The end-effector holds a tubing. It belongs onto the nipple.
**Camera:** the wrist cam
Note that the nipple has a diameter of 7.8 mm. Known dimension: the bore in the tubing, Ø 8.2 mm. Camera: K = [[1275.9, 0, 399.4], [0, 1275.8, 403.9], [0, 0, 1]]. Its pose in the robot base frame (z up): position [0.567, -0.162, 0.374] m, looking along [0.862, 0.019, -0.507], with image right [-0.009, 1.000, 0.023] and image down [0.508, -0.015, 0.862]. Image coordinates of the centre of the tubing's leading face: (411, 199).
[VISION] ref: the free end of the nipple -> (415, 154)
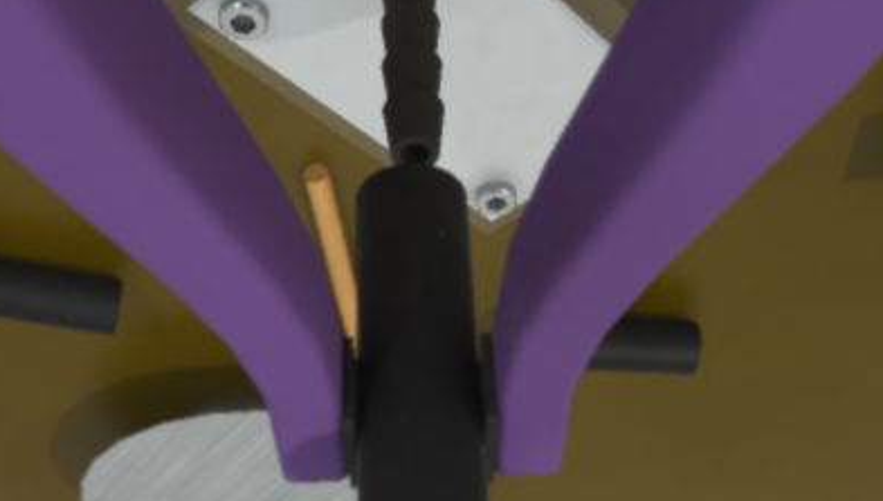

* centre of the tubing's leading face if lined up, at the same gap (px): (418, 231)

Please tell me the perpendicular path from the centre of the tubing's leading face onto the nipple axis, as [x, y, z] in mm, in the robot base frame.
[5.9, 0.9, 0.0]

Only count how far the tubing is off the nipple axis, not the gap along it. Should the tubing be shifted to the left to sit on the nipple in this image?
No

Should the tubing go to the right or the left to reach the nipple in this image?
The right

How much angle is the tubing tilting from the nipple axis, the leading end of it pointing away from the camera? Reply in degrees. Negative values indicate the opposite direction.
1
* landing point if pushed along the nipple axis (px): (408, 120)
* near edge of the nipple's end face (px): (414, 137)

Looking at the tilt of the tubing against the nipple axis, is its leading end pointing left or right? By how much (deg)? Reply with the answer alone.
0°

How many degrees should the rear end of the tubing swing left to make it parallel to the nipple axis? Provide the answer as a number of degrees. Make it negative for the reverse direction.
0

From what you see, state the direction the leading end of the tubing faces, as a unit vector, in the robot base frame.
[0.03, 0.00, -1.00]
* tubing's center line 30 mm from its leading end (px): (420, 427)

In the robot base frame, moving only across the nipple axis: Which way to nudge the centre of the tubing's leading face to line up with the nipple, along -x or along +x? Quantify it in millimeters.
+x, 6 mm

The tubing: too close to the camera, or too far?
Too close

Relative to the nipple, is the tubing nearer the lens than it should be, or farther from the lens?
Nearer
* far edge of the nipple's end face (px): (415, 170)
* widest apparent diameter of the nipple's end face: 50 px
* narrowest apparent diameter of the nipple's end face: 34 px
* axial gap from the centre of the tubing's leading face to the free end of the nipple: 12 mm
